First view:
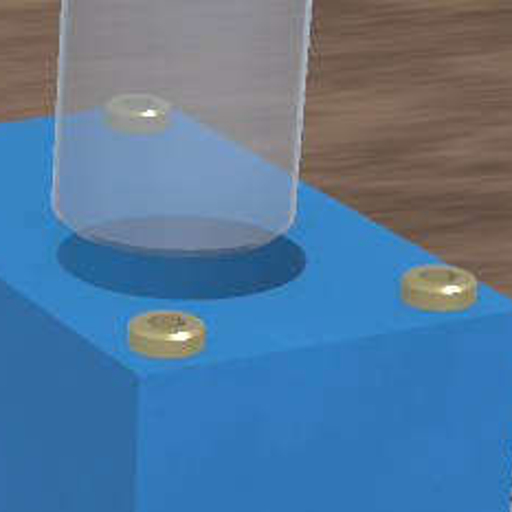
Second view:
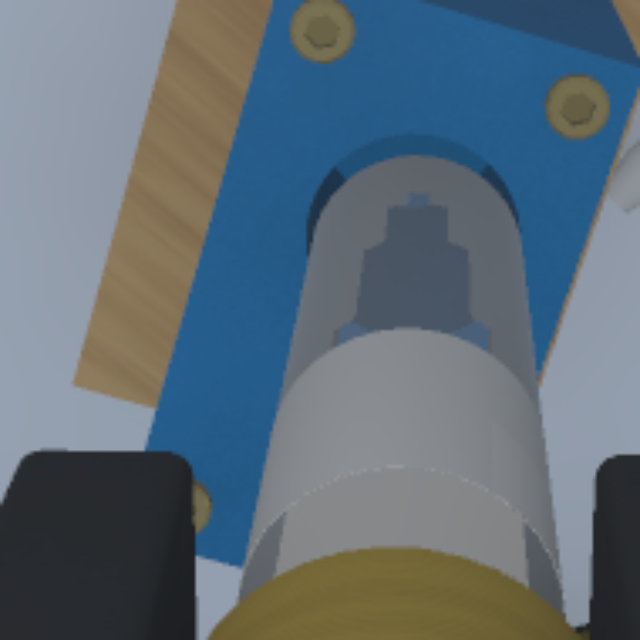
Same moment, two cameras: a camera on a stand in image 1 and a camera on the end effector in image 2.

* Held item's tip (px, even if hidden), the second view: (416, 255)
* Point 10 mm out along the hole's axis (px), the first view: (185, 148)
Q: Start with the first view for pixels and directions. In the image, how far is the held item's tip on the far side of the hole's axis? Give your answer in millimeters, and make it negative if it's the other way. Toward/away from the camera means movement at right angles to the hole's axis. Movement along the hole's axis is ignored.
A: 0
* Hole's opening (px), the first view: (181, 256)
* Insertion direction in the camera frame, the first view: [0.00, 0.90, 0.43]
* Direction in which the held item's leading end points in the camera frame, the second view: [0.01, -0.32, 0.95]
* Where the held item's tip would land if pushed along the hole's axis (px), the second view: (416, 246)
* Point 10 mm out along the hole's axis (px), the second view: (413, 266)
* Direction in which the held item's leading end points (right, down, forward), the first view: [-0.02, 0.90, 0.43]
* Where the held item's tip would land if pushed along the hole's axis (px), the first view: (170, 254)
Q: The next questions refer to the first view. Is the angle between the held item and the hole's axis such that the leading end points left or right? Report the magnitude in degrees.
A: Left, 1.3°
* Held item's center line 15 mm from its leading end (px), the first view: (182, 55)
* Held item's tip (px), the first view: (172, 219)
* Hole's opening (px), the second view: (412, 238)
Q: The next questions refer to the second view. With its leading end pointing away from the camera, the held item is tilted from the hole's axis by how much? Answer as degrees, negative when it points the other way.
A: 0.8
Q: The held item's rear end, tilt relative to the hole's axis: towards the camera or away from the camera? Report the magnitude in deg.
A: Towards, 0.8°
